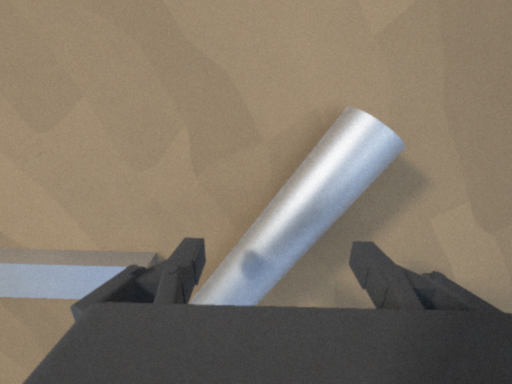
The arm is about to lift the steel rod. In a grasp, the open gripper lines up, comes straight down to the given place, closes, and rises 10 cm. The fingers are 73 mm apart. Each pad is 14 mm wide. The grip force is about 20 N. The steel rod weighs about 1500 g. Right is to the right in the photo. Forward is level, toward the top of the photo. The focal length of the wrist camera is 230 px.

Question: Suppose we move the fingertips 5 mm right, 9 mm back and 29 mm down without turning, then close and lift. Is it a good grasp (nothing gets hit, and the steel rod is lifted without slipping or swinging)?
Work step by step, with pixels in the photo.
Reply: Open fingertips: (223, 234) and (338, 236)
Their height above the table: 23 mm
Way in: clear.
The fingers overlap it by 15 mm from their tips.
They meet a corner or a slope.
That's too steep for friction to hold.
Answer: No.

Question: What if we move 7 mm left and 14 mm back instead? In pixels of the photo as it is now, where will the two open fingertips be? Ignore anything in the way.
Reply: (193, 271) and (333, 274)

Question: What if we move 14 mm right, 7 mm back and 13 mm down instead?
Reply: (235, 247) and (364, 249)

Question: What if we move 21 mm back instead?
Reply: (208, 283) and (344, 286)

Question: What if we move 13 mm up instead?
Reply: (198, 266) and (360, 270)

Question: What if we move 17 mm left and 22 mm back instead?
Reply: (176, 284) and (312, 287)

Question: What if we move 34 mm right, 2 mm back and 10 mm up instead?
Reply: (272, 266) and (431, 270)

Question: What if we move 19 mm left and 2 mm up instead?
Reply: (166, 251) and (312, 254)
